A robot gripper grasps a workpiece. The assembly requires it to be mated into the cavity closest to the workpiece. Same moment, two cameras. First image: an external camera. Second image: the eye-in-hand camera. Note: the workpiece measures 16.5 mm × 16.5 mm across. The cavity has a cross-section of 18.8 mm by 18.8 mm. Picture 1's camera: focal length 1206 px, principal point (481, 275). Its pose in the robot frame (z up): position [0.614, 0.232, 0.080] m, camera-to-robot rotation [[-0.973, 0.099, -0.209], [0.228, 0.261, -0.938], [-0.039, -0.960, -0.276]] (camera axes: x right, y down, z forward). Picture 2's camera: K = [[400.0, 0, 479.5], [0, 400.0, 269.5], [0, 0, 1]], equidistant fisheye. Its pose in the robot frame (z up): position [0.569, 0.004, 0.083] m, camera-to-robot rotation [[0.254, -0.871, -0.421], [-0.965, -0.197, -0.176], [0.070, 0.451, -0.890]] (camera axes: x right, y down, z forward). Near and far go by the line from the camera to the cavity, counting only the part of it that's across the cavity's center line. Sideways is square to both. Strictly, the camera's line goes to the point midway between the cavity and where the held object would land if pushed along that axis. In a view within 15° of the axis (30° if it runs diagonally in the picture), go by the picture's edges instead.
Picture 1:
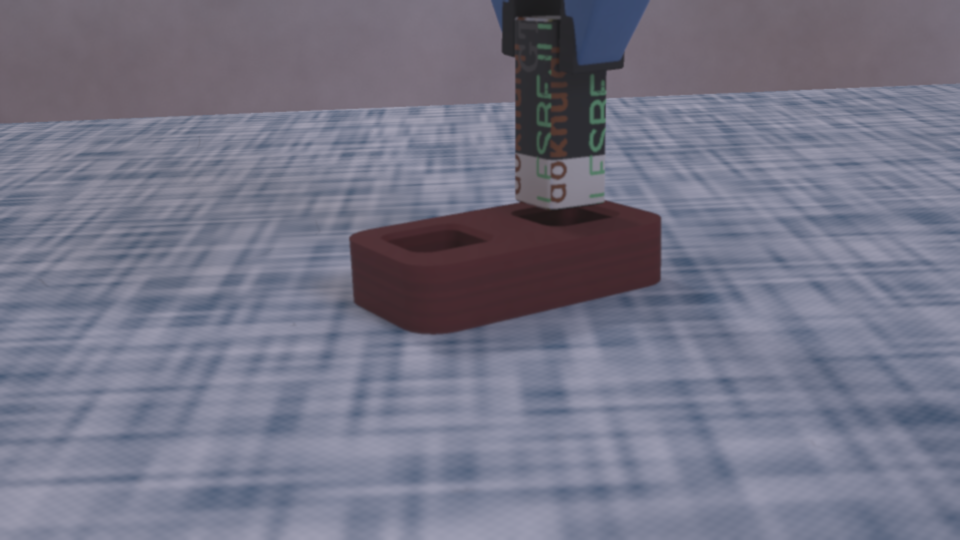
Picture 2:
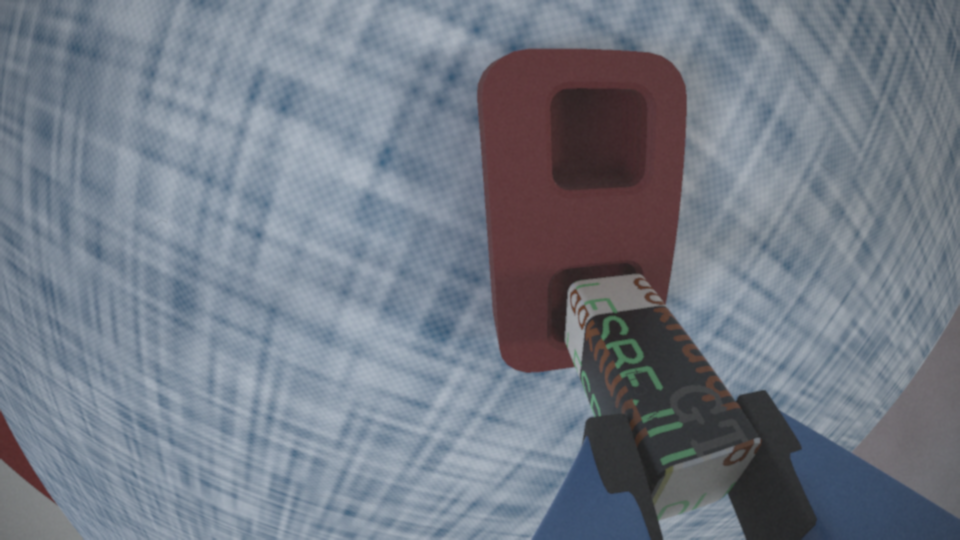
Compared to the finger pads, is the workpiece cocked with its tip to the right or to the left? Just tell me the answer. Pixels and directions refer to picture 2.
Left
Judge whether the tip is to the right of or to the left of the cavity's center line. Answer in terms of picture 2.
Right
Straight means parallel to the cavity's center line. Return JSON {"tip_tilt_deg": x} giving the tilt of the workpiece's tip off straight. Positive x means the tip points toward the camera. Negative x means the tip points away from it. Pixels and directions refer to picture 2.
{"tip_tilt_deg": 2}
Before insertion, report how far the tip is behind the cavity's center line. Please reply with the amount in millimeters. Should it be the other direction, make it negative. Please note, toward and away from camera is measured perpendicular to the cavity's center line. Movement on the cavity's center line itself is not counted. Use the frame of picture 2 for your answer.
0
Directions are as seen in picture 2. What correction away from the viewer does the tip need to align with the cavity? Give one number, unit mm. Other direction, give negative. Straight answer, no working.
0
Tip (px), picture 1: (559, 201)
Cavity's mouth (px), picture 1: (564, 213)
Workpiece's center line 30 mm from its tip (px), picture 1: (560, 73)
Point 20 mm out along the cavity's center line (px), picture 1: (563, 129)
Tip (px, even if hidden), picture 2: (604, 310)
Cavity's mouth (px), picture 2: (595, 307)
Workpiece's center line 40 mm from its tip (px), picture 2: (690, 473)
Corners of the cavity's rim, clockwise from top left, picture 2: (553, 272), (640, 263), (630, 336), (551, 347)
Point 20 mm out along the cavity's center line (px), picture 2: (629, 368)
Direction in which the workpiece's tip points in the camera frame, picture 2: [-0.08, -0.49, 0.87]
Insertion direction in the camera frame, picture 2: [-0.07, -0.45, 0.89]
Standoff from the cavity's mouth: 3 mm
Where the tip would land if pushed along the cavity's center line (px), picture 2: (599, 303)
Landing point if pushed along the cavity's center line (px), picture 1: (559, 213)
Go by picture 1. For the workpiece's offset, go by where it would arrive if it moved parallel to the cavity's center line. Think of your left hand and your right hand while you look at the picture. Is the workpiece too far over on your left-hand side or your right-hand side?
It's too far over on the left-hand side.
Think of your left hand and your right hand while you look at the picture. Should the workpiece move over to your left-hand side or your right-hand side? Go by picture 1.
It should move over to the right-hand side.
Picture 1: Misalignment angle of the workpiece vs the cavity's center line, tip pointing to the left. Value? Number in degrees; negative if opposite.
2
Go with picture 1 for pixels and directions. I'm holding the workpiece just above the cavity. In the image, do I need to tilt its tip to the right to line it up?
Yes
